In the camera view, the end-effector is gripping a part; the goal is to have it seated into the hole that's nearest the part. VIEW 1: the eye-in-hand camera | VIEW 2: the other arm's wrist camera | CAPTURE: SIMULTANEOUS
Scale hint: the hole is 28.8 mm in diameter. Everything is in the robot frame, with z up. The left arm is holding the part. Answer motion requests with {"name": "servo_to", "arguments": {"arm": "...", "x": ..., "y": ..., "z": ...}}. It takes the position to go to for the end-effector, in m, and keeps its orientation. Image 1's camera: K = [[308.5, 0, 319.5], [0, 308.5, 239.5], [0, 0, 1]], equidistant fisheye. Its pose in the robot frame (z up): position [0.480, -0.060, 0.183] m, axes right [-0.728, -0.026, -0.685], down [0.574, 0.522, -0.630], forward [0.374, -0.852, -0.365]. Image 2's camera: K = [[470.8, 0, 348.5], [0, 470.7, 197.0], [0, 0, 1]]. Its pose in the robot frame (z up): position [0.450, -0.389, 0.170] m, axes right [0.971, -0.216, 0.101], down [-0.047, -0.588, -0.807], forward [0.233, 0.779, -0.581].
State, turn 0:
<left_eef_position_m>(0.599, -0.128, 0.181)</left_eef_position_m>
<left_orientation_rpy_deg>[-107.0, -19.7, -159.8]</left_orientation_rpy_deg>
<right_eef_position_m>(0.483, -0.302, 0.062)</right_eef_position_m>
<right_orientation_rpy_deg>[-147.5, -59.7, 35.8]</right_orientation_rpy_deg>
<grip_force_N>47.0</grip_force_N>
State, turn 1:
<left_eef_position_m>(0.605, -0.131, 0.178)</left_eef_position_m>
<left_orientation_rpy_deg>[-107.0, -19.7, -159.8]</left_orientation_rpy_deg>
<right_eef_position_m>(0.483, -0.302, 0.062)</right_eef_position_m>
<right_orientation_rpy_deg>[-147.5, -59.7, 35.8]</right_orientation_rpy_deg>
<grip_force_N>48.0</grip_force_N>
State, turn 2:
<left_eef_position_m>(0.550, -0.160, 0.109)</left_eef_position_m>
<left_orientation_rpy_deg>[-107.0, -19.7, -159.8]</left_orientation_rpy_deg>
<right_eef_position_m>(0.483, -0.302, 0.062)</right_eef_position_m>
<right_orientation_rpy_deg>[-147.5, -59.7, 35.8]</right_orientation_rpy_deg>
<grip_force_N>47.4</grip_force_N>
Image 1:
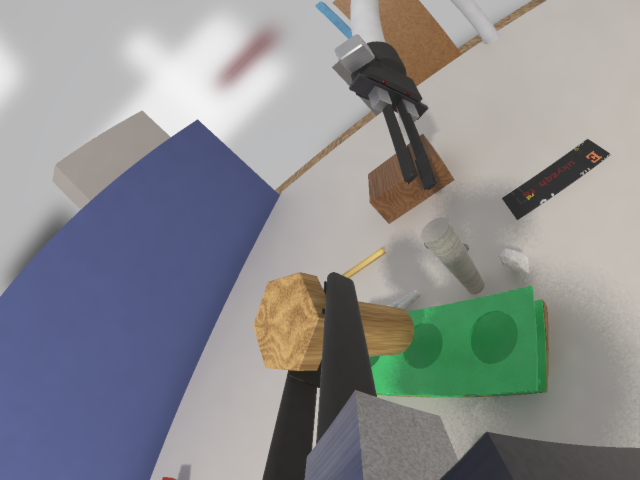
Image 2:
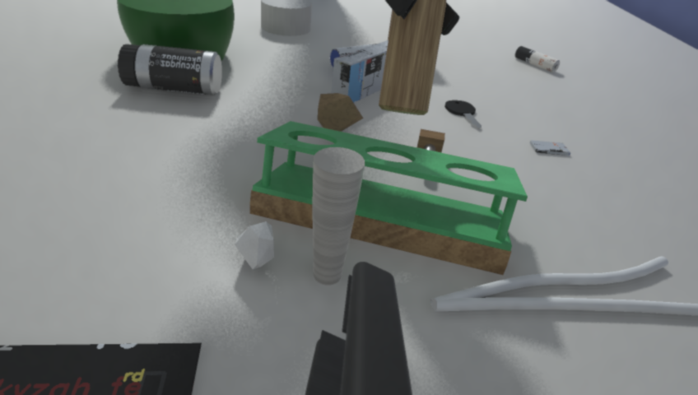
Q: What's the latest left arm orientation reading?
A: [-107.0, -19.7, -159.8]
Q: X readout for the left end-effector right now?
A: 0.550
